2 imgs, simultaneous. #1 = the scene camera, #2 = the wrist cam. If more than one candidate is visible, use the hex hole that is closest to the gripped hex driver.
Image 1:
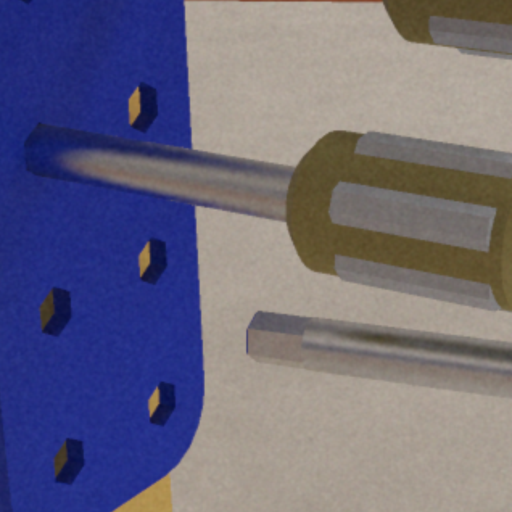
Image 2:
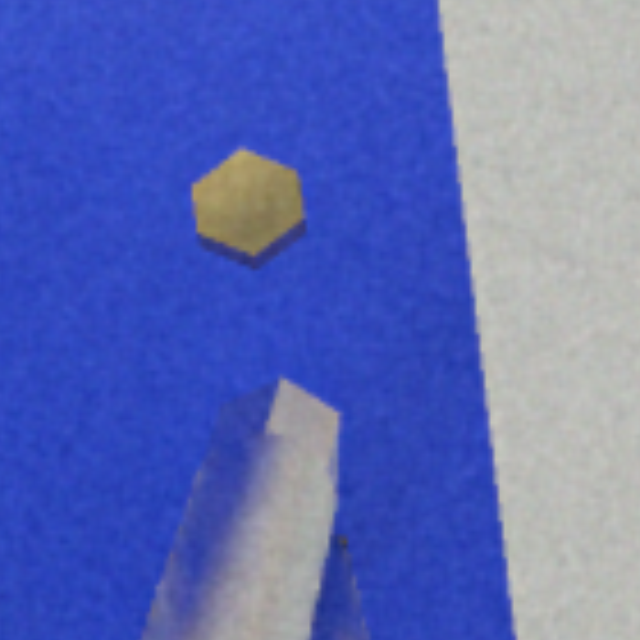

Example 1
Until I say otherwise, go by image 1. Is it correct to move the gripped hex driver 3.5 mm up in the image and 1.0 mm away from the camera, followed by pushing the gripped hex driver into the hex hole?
Not yet. That move goes the wrong way. Tilt the gripped hex driver's rear end 4.8° down in the image and 8.2° toward the camera, pivoting on its tip. Roll it 8.8° counterclockwise, as seen from its rear end. Move the gripped hex driver 3.5 mm down in the image and 1.0 mm away from the camera. Then slide it straight in.
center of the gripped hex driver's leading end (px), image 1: [254, 336]
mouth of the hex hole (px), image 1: [55, 311]
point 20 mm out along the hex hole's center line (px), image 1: [148, 333]
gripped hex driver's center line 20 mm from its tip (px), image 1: [370, 351]
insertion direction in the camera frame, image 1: [-0.84, -0.21, 0.50]
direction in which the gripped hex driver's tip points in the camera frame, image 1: [-0.92, -0.14, 0.38]
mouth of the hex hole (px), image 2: [249, 209]
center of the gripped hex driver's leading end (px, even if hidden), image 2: [280, 439]
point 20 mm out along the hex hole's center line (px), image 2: [265, 286]
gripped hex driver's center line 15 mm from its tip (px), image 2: [254, 533]
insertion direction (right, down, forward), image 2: [-0.05, -0.12, 0.99]
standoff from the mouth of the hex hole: 41.0 mm
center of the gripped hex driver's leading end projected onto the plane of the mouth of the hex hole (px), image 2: [245, 256]
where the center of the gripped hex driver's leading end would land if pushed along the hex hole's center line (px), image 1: [56, 291]
